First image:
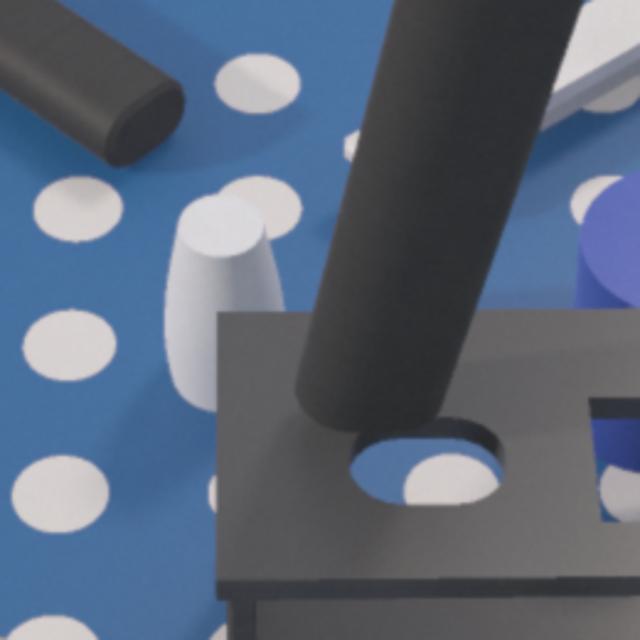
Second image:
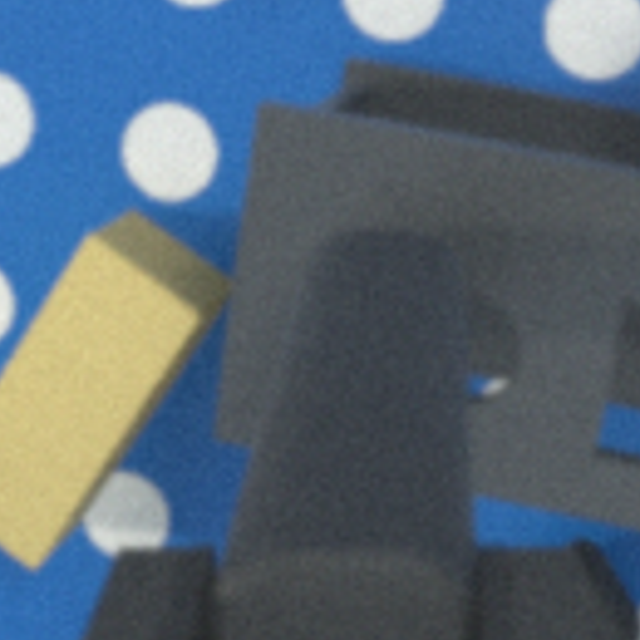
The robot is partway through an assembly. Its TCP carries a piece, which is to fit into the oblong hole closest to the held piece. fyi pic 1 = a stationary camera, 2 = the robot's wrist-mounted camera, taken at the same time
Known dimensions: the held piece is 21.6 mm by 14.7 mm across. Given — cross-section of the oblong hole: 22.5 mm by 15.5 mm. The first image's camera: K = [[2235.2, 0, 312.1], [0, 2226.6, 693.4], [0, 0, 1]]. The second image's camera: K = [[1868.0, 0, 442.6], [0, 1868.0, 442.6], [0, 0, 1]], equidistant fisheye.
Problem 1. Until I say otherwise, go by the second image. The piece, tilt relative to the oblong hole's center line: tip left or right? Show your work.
Tip at [383, 281]
50 mm back along its center line: [369, 397]
If it were straight, that would be at [293, 385]
The difference has a component of 75.1 px right
At about 9.03 px/mm, that's 75.1 / 9.03 = 8.3 mm
Its back end leans asin(8.3 / 50) = 10° that way, so its tip points left
Answer: Left
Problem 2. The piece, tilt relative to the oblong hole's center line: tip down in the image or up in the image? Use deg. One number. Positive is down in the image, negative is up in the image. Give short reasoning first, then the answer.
Tip at [383, 281]
50 mm back along its center line: [369, 397]
If it were straight, that would be at [293, 385]
The difference has a component of 10.8 px down in the image
At about 8.88 px/mm, that's 10.8 / 8.88 = 1.2 mm
Its back end leans asin(1.2 / 50) = 1° that way, so its tip points up in the image
Answer: -1
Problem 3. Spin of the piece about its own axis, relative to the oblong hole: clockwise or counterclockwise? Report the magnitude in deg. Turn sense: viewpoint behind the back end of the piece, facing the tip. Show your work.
Across its tip, its midline runs from [313, 281] to [454, 281]
Matched to the oblong hole, that would run from [313, 270] to [454, 292]
So it's rolled about 9° counterclockwise
Answer: 9 degrees counterclockwise
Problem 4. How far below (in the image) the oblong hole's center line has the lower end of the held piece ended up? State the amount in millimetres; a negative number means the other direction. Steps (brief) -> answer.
Tip at [383, 281], oblong hole at [440, 345]
Gap along the axis ≈ 4.0 mm
Pushed straight in, it lands at [389, 274]
Its miss has a component of 68.4 px up in the image
Scale that way ≈ 7.14 px/mm
Offset = 68.4 / 7.14 = 9.6 mm
Answer: -9.6
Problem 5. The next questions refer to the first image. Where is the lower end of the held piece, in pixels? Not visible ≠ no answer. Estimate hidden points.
[367, 397]
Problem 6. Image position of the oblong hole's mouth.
[428, 460]
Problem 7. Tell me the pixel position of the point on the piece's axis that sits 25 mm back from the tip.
[404, 276]
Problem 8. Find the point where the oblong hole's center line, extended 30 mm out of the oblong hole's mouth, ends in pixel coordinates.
[439, 316]
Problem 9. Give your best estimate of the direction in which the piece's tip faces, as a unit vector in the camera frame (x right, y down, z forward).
[-0.18, 0.53, 0.83]
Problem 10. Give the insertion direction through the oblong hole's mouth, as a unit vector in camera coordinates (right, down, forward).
[-0.01, 0.53, 0.85]
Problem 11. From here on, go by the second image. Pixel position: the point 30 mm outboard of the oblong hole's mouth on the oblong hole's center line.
[398, 408]
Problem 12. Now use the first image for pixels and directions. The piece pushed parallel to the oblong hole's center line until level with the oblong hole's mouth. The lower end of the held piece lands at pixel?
[366, 414]
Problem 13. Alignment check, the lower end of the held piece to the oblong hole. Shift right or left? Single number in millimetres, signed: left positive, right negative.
-9.1
